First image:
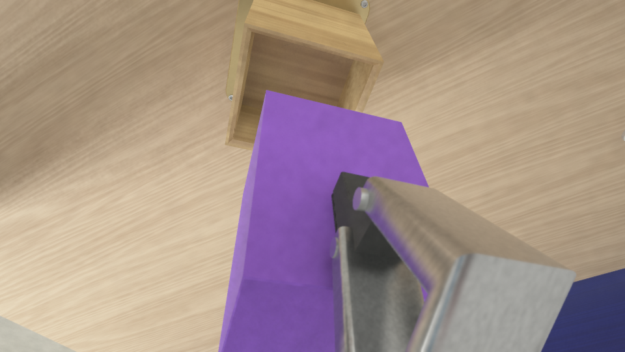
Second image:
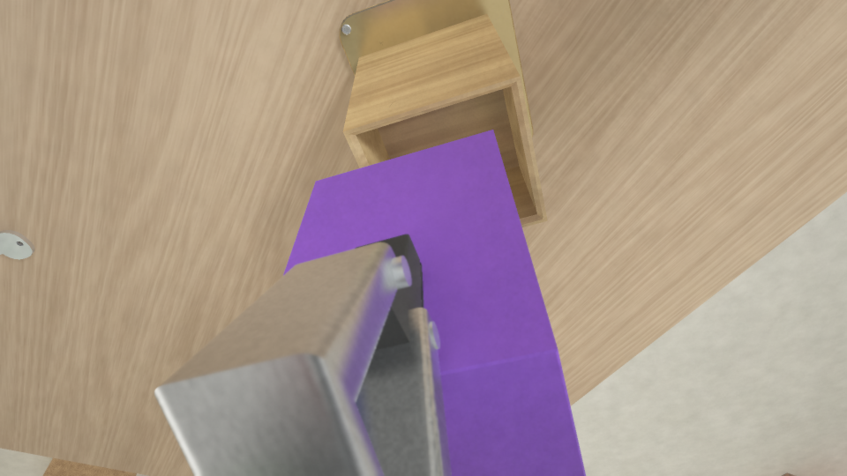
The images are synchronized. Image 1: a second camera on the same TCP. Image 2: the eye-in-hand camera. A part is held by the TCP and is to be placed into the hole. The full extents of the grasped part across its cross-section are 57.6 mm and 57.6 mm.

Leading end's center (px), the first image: [316, 160]
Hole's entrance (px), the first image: [298, 106]
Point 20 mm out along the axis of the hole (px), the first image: [298, 126]
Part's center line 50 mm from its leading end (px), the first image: [322, 250]
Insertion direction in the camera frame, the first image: [-0.03, -0.62, 0.78]
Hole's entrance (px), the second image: [452, 179]
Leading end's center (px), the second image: [428, 227]
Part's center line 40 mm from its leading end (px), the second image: [431, 313]
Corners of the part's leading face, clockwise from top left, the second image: [315, 180], [493, 128], [527, 269], [379, 303]
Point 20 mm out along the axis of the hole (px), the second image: [457, 208]
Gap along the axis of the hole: 35.1 mm
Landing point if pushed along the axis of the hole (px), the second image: [425, 174]
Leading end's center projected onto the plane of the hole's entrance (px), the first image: [313, 120]

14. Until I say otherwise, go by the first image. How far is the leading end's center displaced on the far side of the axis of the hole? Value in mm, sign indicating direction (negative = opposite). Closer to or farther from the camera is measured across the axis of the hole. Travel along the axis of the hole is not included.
8.9

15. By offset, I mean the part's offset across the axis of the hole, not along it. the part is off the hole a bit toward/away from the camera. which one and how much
away, 8.9 mm

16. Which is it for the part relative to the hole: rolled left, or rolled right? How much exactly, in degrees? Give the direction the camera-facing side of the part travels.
0 degrees

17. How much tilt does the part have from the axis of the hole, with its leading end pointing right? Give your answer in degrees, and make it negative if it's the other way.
0

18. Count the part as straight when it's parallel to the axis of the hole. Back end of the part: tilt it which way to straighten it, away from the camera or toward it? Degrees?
Toward the camera, 2°

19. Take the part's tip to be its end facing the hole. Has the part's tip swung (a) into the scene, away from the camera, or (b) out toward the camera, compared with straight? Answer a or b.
b

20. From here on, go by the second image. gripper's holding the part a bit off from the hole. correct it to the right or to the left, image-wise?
to the right

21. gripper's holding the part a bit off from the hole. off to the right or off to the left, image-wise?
to the left
